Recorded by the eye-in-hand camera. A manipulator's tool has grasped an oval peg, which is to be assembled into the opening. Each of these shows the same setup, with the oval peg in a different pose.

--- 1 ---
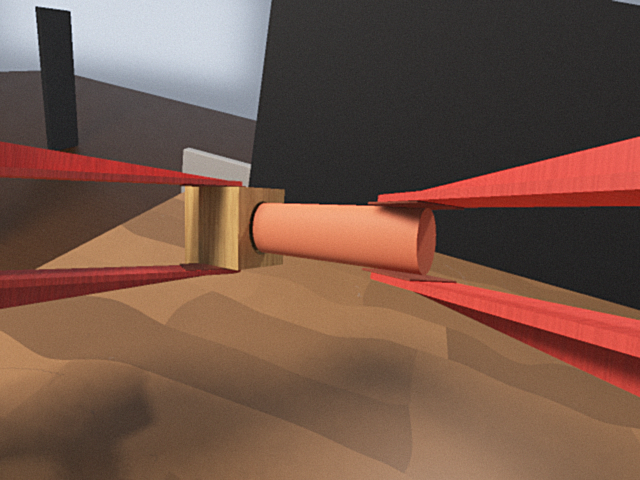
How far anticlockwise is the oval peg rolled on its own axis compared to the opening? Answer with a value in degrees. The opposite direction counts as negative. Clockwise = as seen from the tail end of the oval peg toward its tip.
0

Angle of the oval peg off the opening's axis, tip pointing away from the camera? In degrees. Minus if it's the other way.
0

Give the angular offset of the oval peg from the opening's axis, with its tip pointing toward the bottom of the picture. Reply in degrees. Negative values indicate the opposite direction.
0

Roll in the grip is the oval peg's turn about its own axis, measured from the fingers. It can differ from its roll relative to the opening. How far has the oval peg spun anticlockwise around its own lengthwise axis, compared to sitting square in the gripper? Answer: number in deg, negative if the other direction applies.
5

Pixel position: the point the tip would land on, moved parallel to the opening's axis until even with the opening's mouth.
(262, 227)

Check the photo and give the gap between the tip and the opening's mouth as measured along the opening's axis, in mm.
1.9

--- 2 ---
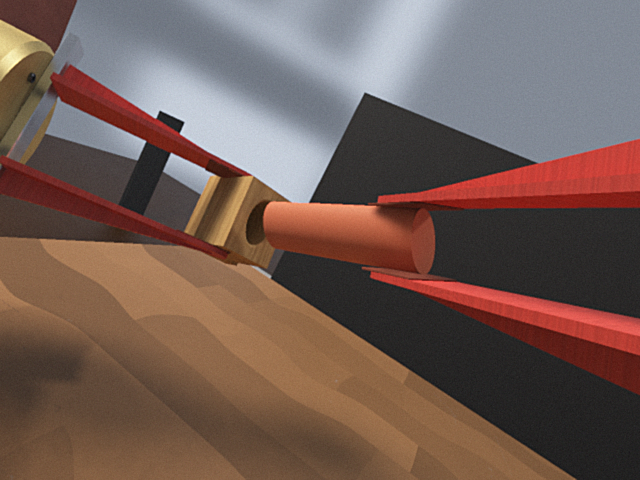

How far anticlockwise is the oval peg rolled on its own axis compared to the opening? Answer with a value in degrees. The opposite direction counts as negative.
40

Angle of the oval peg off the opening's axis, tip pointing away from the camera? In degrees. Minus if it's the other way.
0

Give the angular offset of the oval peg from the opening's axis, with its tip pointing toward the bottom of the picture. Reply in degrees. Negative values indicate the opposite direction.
-2

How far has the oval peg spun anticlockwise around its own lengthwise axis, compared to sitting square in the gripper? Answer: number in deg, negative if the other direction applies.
18

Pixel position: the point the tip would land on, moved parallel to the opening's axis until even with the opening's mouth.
(263, 224)

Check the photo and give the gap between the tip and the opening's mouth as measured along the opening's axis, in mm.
11.0

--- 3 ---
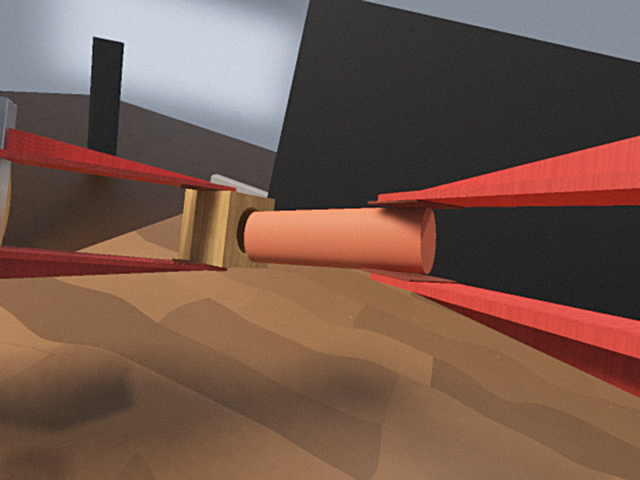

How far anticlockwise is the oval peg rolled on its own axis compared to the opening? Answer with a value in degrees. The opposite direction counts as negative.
1

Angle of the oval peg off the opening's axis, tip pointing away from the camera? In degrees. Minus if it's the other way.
-8

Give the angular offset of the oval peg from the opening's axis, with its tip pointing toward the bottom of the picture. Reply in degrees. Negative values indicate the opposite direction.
4

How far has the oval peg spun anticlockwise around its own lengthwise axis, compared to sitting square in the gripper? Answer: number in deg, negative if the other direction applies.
0

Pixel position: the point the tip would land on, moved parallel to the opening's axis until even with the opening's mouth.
(231, 234)

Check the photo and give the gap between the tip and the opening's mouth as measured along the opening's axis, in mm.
21.9

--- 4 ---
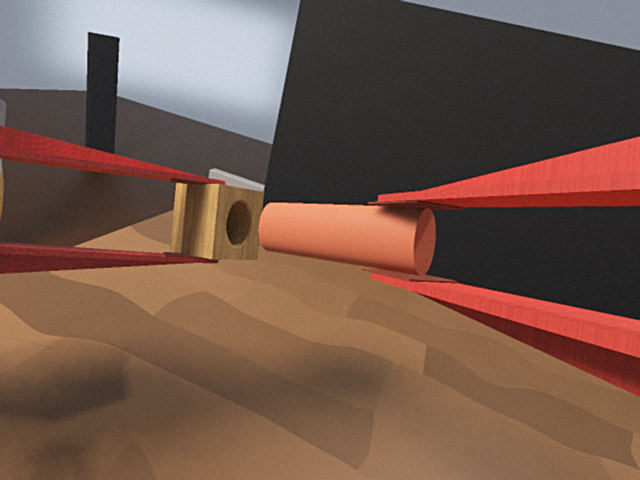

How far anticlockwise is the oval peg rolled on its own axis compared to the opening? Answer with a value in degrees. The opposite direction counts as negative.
0

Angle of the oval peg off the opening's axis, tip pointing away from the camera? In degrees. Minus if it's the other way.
0

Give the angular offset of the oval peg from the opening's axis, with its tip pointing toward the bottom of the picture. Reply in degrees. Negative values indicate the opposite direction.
0

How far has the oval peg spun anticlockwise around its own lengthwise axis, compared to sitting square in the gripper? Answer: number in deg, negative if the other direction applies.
0

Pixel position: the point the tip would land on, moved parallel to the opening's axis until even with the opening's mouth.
(239, 223)

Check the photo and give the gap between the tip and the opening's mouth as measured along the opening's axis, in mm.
28.7

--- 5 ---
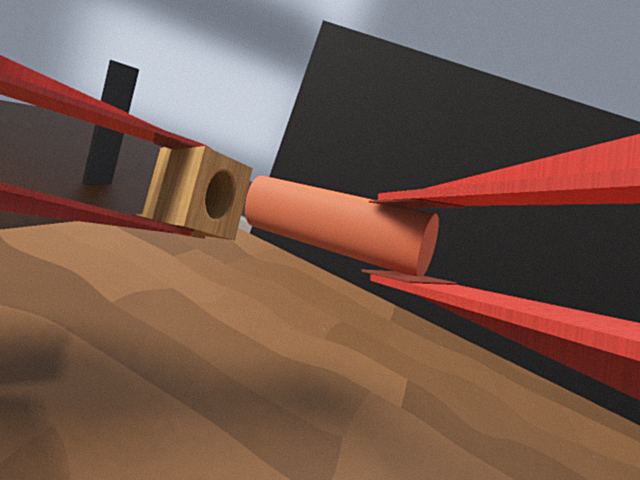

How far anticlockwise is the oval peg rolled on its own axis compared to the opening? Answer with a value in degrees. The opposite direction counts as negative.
10

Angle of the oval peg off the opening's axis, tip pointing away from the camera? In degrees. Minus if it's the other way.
-8

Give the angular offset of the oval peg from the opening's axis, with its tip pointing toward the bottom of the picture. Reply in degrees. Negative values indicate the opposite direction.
-10

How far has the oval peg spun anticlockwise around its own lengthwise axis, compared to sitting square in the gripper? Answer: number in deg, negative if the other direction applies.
1

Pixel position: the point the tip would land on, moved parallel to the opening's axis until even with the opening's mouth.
(233, 200)

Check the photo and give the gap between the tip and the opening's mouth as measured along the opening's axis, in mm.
20.6

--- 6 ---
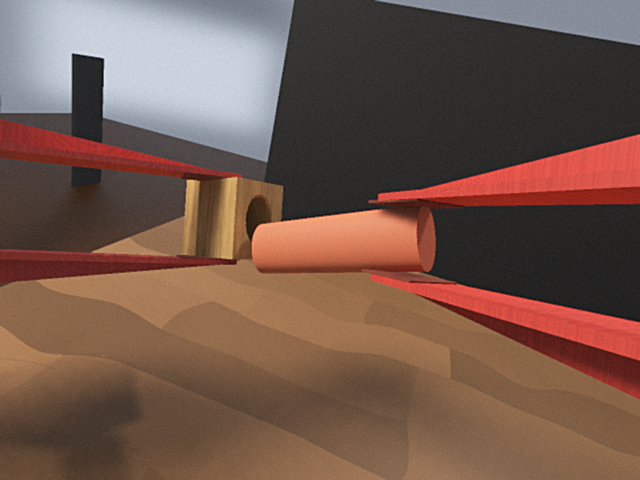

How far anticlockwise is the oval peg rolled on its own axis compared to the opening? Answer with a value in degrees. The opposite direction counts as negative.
0

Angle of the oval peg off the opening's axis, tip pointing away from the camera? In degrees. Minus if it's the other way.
-2

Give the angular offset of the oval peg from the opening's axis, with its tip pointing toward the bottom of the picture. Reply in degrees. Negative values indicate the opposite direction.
5

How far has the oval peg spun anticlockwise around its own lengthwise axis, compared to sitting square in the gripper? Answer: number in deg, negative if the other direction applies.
0

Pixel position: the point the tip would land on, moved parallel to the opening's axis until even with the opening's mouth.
(256, 248)

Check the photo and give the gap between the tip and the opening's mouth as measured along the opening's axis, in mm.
5.4

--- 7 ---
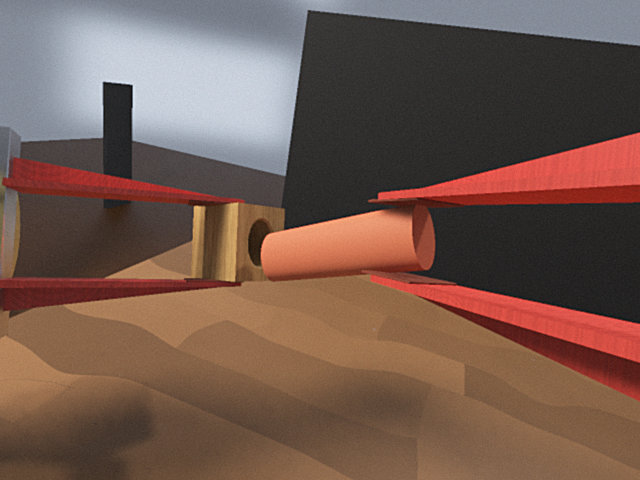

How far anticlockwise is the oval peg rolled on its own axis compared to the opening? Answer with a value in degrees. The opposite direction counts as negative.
0

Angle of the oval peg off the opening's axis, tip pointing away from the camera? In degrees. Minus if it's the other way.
-1

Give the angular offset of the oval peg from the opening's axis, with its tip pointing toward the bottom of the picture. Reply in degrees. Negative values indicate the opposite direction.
6

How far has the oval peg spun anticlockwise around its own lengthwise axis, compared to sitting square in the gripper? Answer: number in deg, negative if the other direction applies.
0

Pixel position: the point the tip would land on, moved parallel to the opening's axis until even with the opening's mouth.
(261, 257)

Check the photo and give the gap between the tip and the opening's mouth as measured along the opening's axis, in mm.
10.6

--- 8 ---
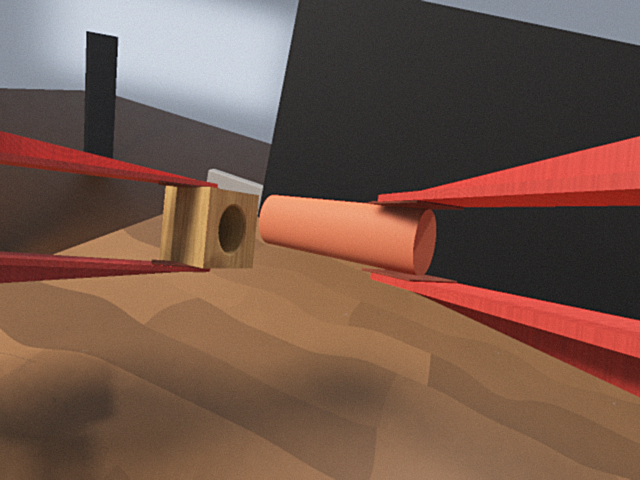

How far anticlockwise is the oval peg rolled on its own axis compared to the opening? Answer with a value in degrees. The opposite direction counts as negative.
0

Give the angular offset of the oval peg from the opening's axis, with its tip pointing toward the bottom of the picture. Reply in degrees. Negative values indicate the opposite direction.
-3

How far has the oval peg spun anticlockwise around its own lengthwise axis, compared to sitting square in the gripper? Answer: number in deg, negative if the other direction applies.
0

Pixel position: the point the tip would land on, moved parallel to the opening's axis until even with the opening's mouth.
(251, 218)

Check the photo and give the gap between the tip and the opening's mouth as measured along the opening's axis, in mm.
17.1
